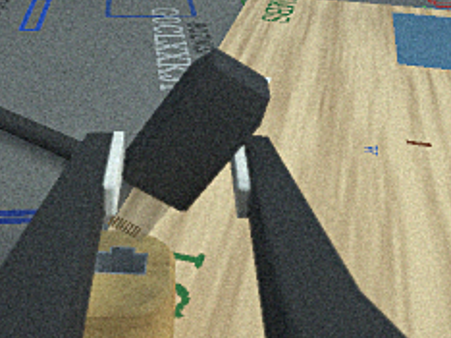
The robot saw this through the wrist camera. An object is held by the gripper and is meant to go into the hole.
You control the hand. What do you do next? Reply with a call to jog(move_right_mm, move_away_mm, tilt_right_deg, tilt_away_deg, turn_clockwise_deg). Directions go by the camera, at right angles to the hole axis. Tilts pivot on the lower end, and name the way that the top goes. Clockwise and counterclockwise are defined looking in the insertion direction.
jog(-0.4, 0.7, -31, 10, 1)
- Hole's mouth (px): (120, 263)
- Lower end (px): (121, 222)
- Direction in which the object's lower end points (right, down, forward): [-0.54, 0.74, 0.40]
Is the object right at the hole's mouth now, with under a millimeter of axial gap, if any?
No
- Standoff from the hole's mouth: 12.5 mm
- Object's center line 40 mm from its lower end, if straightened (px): (118, 68)
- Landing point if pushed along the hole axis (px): (122, 264)
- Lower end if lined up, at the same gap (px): (119, 220)
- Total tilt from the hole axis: 33°
